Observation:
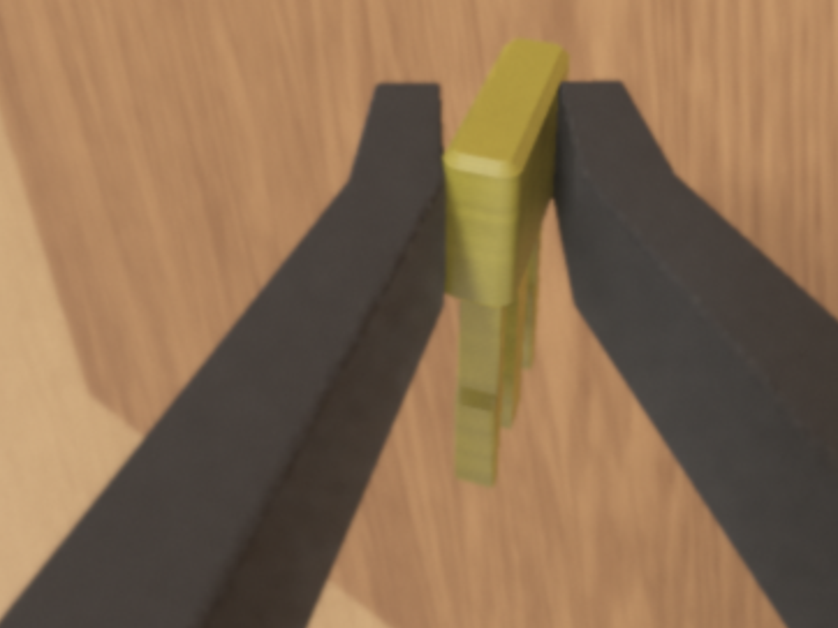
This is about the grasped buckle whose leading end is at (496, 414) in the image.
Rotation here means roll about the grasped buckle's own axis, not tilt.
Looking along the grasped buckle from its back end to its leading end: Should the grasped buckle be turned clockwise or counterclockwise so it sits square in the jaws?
Counterclockwise
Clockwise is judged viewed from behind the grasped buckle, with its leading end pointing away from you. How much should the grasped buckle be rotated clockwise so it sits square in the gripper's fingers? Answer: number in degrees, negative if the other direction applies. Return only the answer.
-19
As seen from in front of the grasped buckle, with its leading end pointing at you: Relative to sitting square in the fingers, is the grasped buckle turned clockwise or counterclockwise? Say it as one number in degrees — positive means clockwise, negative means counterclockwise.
-19
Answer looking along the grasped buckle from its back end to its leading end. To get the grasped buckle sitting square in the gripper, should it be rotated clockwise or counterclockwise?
Counterclockwise
